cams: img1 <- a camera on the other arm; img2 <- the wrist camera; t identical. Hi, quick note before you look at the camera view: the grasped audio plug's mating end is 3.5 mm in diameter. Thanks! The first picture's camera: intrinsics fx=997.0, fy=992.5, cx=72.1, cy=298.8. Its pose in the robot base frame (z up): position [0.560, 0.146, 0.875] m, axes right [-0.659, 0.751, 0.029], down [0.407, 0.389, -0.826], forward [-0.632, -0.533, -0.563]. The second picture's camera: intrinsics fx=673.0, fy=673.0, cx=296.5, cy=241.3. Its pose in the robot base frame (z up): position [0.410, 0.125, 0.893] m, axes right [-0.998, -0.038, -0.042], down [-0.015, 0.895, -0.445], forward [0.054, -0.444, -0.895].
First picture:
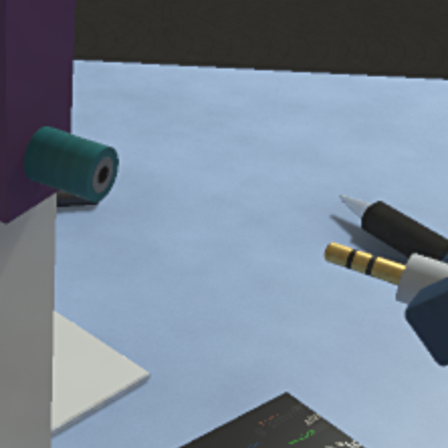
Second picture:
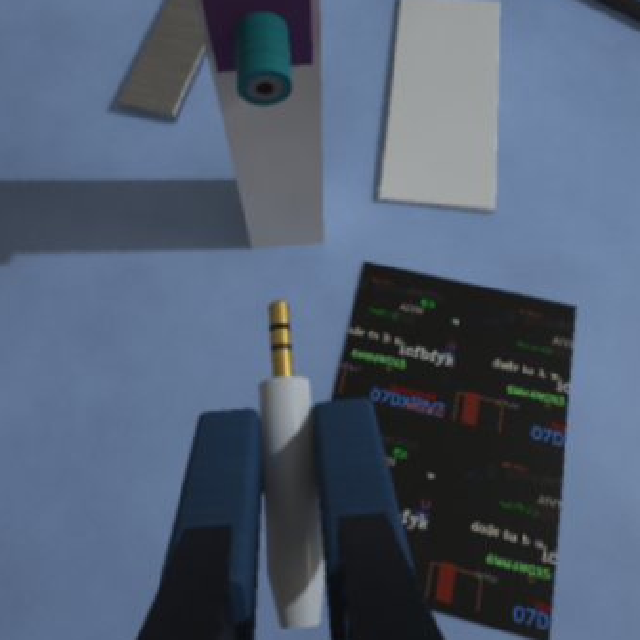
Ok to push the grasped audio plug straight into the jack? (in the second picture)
Yes. It's lined up and straight, so guide it straight in.
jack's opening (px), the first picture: [103, 174]
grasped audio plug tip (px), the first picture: [326, 250]
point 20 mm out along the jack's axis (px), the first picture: [193, 205]
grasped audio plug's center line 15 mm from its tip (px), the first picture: [411, 279]
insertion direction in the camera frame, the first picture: [-0.82, -0.34, 0.46]
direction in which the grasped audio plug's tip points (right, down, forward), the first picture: [-0.82, -0.34, 0.46]
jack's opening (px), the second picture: [264, 88]
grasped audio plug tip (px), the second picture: [278, 302]
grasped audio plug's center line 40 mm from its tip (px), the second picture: [295, 562]
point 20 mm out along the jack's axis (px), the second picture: [270, 172]
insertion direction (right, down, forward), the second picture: [-0.07, -0.89, 0.45]
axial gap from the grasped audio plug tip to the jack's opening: 46.3 mm
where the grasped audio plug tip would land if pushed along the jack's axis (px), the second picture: [264, 88]
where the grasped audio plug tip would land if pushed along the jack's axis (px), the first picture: [102, 174]
